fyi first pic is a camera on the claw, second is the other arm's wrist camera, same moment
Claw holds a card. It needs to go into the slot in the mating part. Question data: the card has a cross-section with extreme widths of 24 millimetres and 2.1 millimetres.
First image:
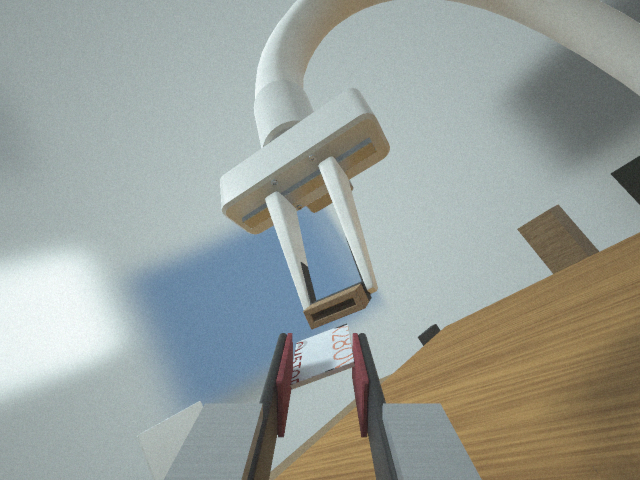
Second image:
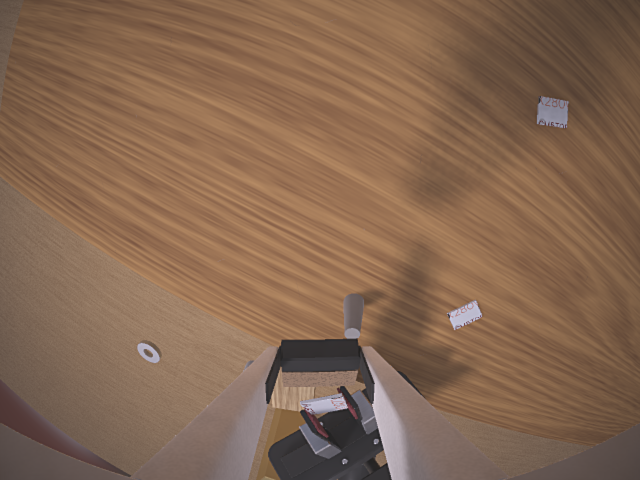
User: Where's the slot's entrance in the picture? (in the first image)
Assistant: (332, 310)

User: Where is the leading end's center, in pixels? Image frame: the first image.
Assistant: (322, 334)

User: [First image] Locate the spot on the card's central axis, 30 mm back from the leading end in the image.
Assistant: (322, 372)

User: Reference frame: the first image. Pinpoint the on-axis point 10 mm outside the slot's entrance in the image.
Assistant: (327, 315)

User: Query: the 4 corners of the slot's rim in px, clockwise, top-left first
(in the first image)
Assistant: (310, 315), (352, 297), (356, 304), (313, 321)

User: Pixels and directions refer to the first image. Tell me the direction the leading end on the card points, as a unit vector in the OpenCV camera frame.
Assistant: [0.00, -0.20, 0.98]

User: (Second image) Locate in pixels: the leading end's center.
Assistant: (320, 398)

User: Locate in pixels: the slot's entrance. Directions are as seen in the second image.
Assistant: (318, 377)

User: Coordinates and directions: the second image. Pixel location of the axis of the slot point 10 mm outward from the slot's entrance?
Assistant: (317, 386)

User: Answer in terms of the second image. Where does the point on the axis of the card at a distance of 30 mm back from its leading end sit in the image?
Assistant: (329, 409)

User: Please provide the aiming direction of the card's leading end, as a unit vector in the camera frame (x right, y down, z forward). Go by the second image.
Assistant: [-0.18, -0.66, -0.73]

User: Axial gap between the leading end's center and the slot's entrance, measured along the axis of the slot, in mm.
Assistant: 30.9 mm

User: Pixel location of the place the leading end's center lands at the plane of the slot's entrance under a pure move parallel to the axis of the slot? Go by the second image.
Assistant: (323, 370)

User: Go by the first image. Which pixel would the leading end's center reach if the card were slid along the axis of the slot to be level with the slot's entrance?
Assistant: (339, 314)

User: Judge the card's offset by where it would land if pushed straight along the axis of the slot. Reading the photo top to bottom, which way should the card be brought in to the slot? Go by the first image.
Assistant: Toward the top

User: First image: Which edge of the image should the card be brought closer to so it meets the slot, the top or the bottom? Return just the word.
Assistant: top

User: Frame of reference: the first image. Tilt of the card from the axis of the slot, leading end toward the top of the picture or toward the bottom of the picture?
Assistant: up

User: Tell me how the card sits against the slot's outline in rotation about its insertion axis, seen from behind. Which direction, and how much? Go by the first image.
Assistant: Clockwise, 5 degrees

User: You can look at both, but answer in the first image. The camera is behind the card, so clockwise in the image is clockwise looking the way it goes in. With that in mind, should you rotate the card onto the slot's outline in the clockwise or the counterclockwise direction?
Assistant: Rotate it in the counterclockwise direction.

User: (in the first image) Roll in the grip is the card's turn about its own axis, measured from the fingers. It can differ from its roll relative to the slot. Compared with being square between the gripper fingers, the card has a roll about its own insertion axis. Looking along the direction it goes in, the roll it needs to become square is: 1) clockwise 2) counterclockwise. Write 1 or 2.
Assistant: 1

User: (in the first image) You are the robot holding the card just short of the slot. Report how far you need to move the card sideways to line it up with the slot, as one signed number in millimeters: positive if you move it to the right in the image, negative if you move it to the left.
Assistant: -3.8 mm

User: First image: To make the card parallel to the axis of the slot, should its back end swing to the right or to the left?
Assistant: left

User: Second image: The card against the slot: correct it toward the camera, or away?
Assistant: toward the camera

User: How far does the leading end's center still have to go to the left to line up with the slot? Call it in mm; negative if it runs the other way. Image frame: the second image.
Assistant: 2.1

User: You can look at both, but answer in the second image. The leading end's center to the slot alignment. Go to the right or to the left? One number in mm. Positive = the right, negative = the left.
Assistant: -2.1
